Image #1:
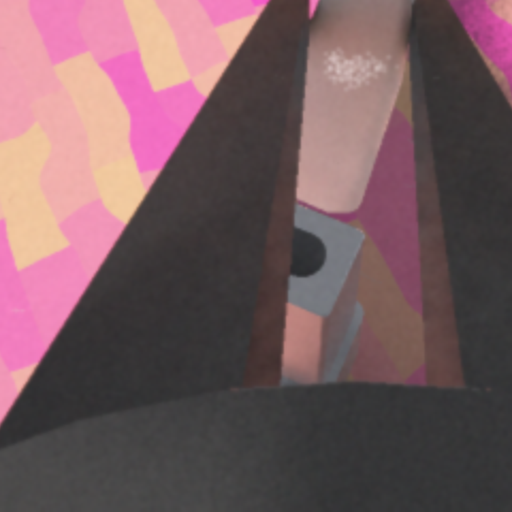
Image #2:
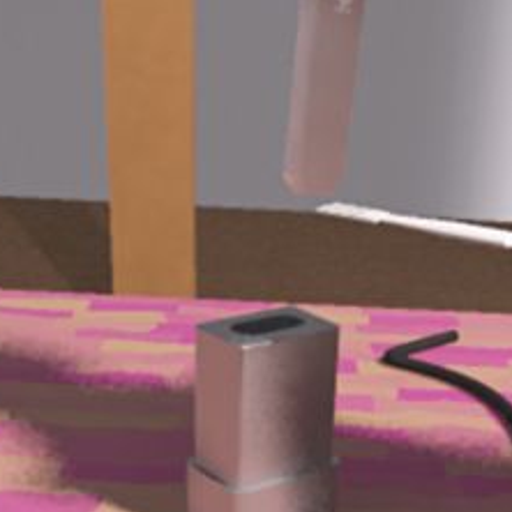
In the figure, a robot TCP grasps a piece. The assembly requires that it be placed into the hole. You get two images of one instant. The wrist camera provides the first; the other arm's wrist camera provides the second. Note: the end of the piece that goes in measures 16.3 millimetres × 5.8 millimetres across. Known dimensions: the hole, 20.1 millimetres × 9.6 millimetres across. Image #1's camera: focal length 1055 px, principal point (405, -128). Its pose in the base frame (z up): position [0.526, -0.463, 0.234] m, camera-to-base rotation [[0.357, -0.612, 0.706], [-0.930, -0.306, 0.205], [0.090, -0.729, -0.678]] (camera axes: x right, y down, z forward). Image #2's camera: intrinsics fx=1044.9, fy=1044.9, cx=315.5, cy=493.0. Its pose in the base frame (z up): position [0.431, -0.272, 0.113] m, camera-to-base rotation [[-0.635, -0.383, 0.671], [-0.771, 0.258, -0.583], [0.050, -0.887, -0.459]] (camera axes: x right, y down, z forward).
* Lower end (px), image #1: (314, 196)
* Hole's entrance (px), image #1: (278, 244)
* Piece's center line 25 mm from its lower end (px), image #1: (335, 119)
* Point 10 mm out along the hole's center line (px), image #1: (279, 219)
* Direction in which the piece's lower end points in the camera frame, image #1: [-0.19, 0.71, 0.68]
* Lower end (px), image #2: (312, 194)
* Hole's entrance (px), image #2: (268, 324)
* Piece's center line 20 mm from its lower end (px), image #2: (322, 101)
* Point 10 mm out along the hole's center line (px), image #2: (269, 283)
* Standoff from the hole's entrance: 30.5 mm
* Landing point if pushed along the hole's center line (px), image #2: (305, 323)
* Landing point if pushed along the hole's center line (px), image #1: (309, 277)
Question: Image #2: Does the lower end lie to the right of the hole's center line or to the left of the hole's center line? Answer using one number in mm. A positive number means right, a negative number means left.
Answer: +9.0
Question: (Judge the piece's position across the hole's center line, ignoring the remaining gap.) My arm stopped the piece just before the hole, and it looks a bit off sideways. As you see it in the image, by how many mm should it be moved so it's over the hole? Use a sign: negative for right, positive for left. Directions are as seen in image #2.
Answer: +9.0 mm
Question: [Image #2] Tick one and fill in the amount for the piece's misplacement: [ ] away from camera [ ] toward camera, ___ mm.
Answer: Away from camera, 2.4 mm
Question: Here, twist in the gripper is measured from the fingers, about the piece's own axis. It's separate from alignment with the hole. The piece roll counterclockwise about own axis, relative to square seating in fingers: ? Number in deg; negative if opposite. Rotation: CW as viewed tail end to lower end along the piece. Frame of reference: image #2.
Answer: -20
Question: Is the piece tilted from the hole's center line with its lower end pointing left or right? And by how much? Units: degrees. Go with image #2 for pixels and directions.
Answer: 4° left
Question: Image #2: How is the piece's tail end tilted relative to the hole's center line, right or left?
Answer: Right
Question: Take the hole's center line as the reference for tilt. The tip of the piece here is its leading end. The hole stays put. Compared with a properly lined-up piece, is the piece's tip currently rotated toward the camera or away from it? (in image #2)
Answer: The tip is rotated 5° toward the camera.
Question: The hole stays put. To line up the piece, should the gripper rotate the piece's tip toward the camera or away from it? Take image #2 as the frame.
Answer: Rotate the tip 5° away from the camera.
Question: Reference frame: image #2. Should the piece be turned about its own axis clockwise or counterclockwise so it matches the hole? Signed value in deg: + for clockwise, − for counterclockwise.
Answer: +2
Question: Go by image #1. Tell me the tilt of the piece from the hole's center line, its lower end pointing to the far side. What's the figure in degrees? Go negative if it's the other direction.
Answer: +1
